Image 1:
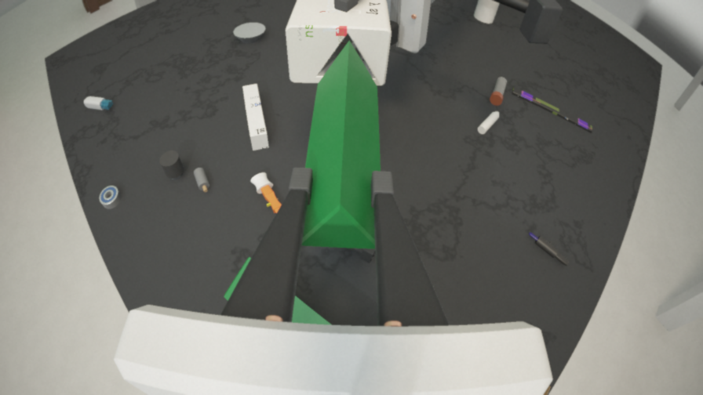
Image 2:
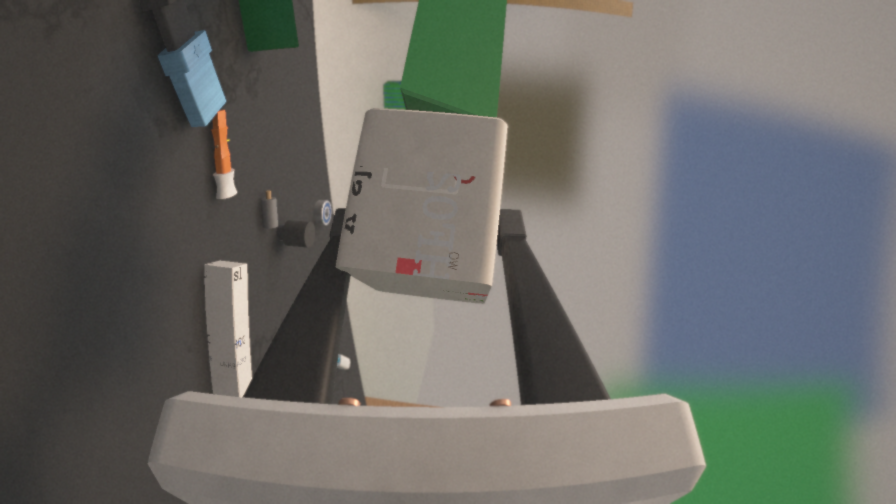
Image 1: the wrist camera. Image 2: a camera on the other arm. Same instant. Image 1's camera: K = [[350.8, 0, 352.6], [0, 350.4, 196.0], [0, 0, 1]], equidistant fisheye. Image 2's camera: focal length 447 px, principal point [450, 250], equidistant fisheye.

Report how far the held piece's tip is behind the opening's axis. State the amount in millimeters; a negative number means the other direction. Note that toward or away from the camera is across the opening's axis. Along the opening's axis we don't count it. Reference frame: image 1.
-2.1
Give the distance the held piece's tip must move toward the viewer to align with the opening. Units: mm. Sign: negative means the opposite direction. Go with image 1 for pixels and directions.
-2.1
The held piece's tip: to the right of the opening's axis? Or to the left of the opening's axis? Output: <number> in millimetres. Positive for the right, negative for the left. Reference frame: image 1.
+1.2
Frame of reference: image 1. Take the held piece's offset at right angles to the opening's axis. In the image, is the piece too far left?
No
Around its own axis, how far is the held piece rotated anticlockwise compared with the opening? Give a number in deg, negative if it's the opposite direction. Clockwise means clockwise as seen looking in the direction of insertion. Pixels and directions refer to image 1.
0
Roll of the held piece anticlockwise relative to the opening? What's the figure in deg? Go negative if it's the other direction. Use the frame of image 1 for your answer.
0
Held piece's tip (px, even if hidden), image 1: [348, 69]
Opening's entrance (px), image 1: [346, 63]
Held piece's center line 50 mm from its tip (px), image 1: [345, 119]
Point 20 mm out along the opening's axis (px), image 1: [345, 80]
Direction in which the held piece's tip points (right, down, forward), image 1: [0.02, -0.82, 0.58]
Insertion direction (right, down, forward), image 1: [0.02, -0.82, 0.58]
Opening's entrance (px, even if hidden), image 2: [427, 145]
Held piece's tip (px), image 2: [436, 119]
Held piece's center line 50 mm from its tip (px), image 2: [451, 22]
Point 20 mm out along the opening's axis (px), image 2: [434, 100]
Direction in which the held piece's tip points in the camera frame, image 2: [-0.12, 0.97, -0.19]
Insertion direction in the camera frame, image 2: [-0.12, 0.97, -0.19]
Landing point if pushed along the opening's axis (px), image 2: [432, 144]
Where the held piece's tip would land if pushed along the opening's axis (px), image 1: [348, 61]
